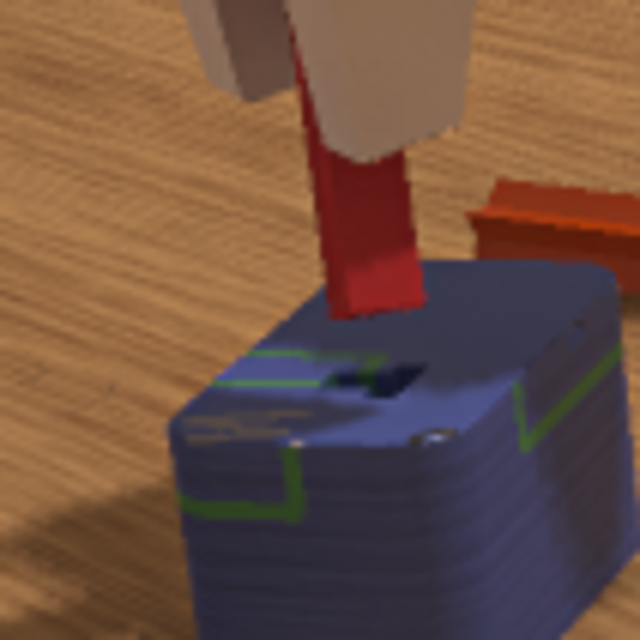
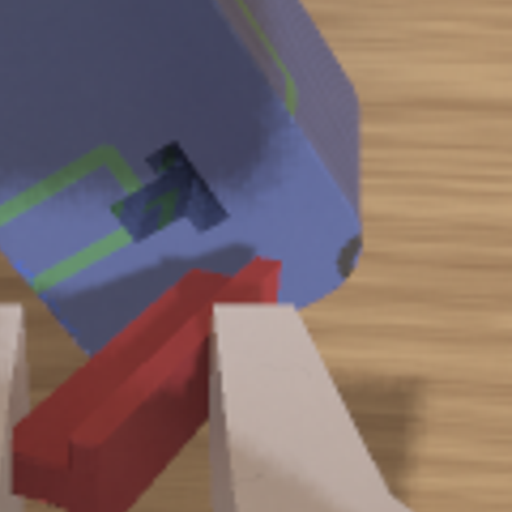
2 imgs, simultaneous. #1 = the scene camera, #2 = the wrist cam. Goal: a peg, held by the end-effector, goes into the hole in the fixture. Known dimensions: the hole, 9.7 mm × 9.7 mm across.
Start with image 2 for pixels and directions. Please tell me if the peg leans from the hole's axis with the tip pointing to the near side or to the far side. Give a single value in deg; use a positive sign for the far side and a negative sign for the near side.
+7

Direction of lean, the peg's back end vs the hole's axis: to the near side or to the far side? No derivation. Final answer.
Near side

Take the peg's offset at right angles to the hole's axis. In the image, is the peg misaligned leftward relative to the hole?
No

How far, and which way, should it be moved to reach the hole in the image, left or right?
8 mm left

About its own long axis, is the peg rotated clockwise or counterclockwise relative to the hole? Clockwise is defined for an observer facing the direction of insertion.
Clockwise

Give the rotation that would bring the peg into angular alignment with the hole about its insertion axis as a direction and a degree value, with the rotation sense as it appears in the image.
anticlockwise 35 deg

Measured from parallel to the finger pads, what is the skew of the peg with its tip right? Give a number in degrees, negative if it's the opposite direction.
+24

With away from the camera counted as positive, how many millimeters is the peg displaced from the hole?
3 mm

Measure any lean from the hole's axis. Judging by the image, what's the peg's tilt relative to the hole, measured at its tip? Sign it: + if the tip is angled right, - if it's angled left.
18°

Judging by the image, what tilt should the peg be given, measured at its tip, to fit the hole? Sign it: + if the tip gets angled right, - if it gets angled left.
-18°
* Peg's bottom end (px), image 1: [367, 315]
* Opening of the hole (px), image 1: [369, 380]
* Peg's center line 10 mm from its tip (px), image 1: [353, 212]
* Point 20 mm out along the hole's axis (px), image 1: [344, 186]
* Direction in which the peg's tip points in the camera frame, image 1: [0.14, 0.98, 0.17]
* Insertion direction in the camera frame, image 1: [0.13, 0.87, 0.48]
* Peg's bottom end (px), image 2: [235, 293]
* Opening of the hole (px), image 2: [162, 202]
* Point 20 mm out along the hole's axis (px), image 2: [137, 312]
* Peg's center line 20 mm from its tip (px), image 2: [150, 377]
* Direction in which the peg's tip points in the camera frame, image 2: [0.41, -0.42, 0.81]
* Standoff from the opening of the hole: 9 mm
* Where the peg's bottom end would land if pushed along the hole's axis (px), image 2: [241, 243]
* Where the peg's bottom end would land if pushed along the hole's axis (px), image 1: [378, 408]
